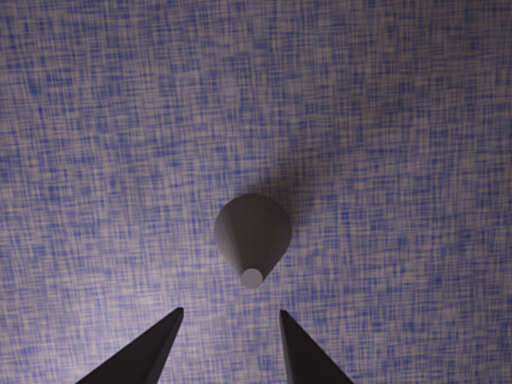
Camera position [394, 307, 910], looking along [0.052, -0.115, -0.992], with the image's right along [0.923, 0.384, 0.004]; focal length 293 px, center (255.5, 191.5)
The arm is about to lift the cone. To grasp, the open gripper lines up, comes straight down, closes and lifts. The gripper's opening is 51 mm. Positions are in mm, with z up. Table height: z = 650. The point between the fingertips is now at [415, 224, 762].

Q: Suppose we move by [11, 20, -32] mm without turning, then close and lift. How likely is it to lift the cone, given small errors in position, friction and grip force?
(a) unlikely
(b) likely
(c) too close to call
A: b

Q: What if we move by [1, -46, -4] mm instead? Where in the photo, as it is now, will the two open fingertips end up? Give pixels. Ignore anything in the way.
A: [158, 380] and [249, 382]

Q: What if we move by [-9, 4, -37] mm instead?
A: [187, 272] and [265, 274]

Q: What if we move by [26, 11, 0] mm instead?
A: [236, 311] and [331, 314]

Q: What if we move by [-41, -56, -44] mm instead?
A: [115, 327] and [188, 329]

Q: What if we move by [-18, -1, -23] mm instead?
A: [165, 283] and [248, 285]

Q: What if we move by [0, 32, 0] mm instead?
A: [205, 259] and [303, 261]

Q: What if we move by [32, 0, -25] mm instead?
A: [241, 309] and [323, 311]

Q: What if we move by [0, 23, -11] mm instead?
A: [204, 266] and [294, 268]
